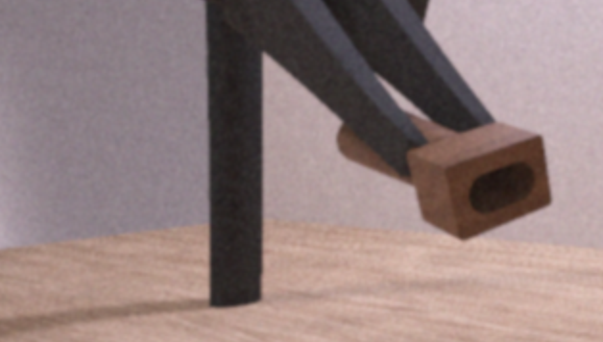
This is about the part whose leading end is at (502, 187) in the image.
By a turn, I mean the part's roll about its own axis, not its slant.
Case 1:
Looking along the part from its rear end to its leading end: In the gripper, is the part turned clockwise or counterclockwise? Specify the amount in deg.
clockwise, 19 degrees

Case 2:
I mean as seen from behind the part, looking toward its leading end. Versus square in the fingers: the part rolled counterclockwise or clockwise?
clockwise

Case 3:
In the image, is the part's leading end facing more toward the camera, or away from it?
toward
